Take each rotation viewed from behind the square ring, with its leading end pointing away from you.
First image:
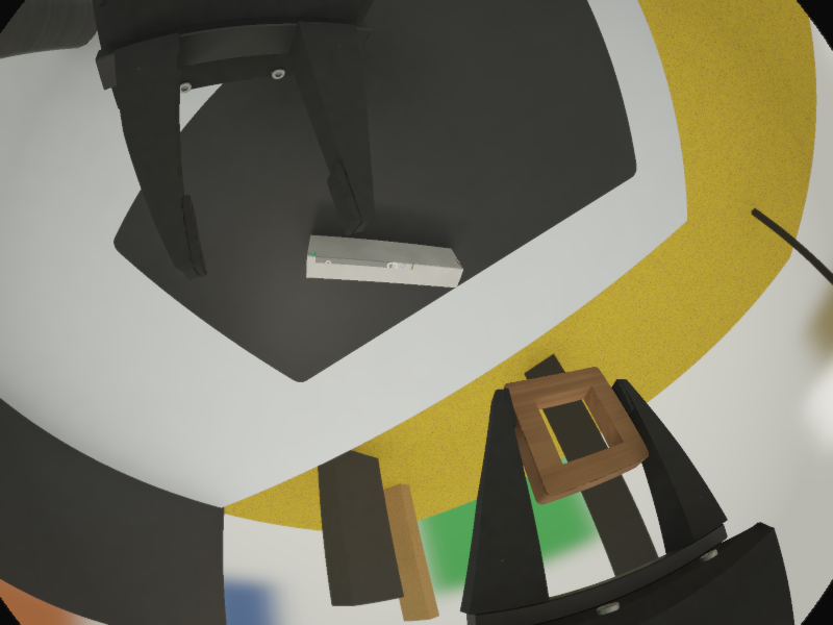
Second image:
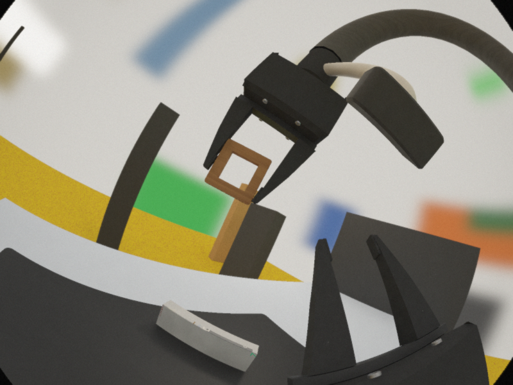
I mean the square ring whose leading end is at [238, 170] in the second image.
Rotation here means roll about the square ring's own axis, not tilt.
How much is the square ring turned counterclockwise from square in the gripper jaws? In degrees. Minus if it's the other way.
-7.7
